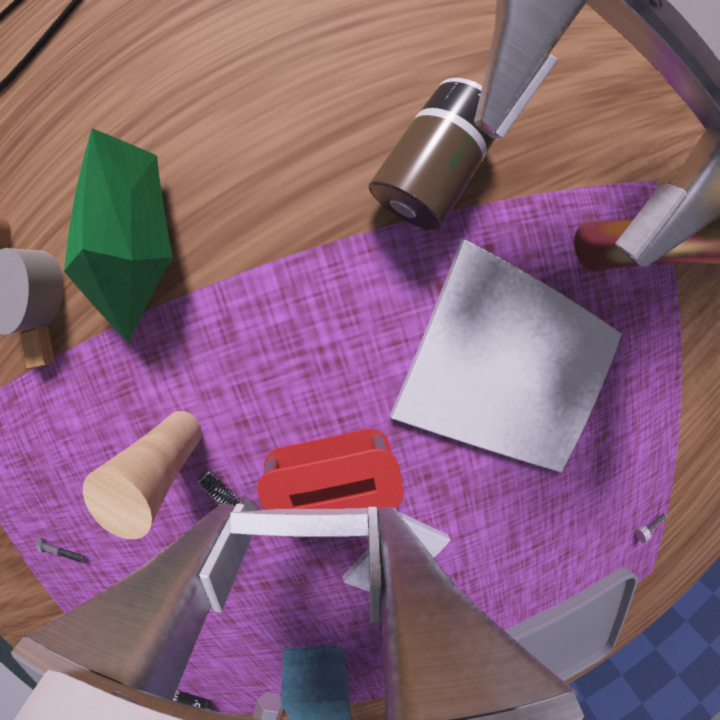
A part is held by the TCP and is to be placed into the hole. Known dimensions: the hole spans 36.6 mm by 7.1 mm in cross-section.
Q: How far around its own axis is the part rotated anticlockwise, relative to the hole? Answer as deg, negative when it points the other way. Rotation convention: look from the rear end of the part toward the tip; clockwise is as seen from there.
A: -11

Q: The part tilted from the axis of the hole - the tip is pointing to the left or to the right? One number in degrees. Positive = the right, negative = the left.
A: 6

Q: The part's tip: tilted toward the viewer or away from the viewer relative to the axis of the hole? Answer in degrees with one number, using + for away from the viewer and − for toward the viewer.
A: 33

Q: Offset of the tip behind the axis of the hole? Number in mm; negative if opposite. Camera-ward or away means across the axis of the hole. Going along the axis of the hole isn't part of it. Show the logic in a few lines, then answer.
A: Tip at [322, 515], hole at [332, 494]
Gap along the axis ≈ 13.3 mm
Pushed straight in, it lands at [322, 497]
Its miss has a component of 3.4 px away from the viewer
Scale that way ≈ 1.95 px/mm
Offset = 3.4 / 1.95 = 1.7 mm
=> 1.7
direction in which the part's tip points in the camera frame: [0.03, 0.36, 0.93]
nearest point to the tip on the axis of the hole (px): [334, 511]
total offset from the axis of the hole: 4.8 mm
